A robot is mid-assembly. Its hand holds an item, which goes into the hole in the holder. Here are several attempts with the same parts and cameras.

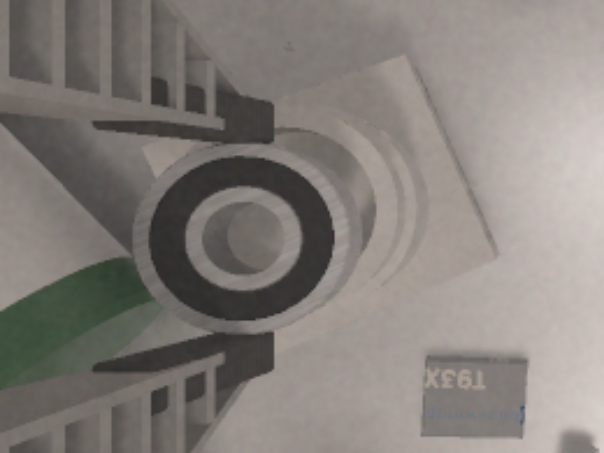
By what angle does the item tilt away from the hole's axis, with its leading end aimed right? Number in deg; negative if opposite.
0

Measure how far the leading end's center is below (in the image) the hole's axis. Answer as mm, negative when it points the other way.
4.0

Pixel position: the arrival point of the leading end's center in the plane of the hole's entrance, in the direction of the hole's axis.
(286,232)

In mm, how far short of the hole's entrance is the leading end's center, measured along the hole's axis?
Unclear when looking along the axis: probably 11 to 29 mm. A look from the side would settle it.

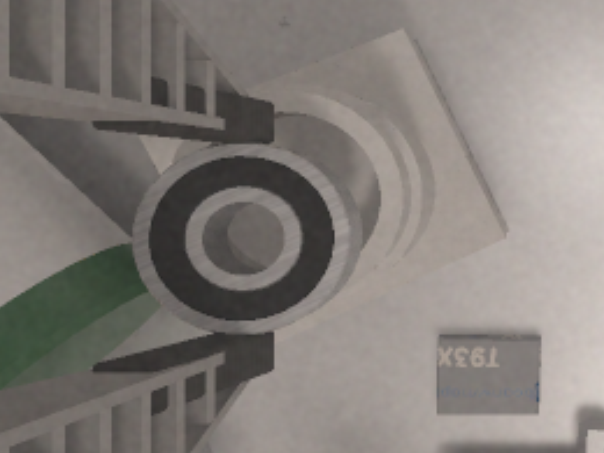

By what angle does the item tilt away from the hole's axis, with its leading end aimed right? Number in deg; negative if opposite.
0

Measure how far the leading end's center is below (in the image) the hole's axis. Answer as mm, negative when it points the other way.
5.8

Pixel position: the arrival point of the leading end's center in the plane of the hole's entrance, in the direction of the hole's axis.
(279,231)

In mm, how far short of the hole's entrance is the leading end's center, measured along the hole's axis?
Unclear when looking along the axis: probably 6 to 23 mm. A look from the side would settle it.

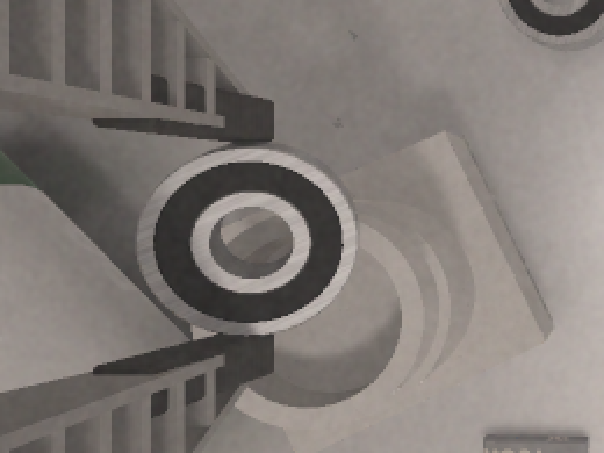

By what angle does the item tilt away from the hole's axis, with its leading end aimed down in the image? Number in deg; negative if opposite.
-11

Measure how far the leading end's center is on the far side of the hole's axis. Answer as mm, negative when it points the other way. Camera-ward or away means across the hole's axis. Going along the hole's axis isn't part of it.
2.5

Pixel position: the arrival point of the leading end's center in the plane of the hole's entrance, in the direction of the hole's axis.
(272,229)

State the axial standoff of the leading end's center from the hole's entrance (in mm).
4.7 mm

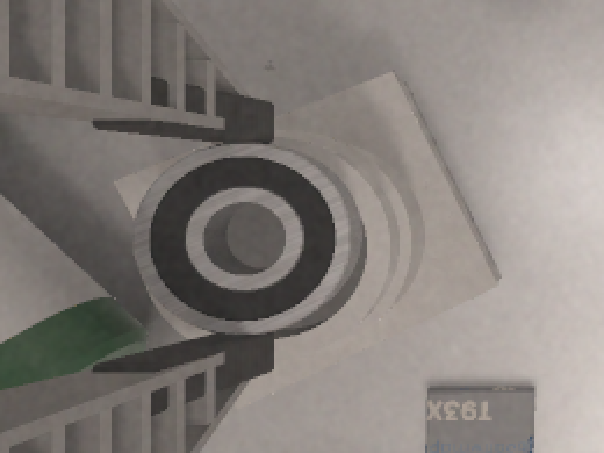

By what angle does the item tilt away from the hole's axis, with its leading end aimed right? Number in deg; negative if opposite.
-1

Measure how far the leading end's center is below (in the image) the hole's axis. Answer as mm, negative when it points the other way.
-2.4

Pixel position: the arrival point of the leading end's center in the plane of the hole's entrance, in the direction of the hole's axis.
(266,234)

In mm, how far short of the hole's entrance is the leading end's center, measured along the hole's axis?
Unclear when looking along the axis: probably 0 to 15 mm. A look from the side would settle it.
